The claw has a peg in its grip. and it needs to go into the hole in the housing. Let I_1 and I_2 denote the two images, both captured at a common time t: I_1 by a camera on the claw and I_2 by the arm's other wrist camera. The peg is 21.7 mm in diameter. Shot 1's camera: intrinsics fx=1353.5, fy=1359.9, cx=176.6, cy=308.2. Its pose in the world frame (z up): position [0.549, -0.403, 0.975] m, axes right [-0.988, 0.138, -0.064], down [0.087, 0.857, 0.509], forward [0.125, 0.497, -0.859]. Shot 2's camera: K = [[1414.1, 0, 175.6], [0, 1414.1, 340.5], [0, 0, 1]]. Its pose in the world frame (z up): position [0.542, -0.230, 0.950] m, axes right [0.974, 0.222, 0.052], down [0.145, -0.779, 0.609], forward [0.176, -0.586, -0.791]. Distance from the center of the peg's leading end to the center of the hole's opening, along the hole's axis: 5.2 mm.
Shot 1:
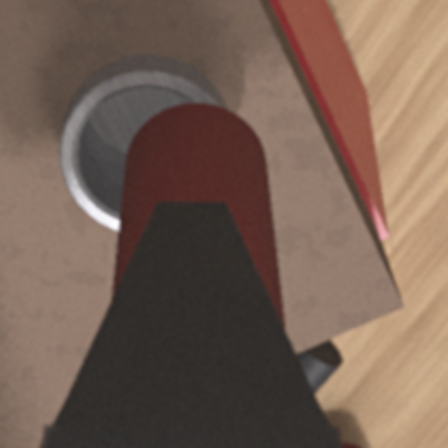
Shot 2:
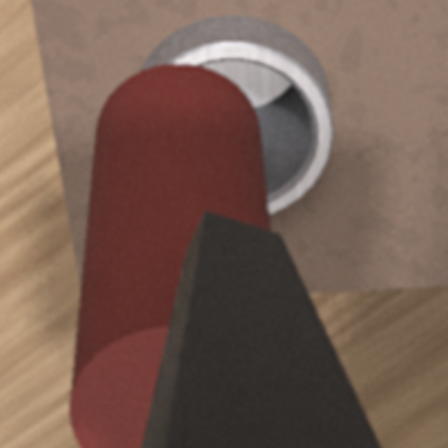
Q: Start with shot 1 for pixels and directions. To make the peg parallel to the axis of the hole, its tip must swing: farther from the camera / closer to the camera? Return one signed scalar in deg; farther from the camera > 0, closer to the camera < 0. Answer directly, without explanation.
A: 2
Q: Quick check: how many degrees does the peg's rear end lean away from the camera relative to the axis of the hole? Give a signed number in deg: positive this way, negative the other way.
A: 2
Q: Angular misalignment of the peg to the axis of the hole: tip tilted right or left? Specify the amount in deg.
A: 1 deg right
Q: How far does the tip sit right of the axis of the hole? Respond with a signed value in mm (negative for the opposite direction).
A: 7.4
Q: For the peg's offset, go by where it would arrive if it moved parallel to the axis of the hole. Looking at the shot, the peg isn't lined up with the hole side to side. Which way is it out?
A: Right
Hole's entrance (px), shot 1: (147, 157)
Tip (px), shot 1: (195, 169)
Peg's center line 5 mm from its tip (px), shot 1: (196, 183)
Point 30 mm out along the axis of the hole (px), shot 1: (146, 240)
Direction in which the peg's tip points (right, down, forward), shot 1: [0.01, -0.51, 0.86]
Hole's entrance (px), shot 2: (231, 137)
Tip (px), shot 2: (178, 139)
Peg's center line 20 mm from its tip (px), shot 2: (178, 220)
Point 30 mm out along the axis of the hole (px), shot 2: (230, 265)
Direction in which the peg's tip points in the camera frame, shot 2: [0.00, -0.60, 0.80]
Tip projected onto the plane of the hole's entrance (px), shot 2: (179, 119)
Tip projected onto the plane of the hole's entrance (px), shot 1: (195, 156)
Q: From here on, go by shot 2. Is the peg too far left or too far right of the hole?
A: left
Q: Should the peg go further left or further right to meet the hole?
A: right
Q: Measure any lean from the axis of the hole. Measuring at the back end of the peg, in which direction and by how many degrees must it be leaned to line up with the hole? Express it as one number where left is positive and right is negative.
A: +2°
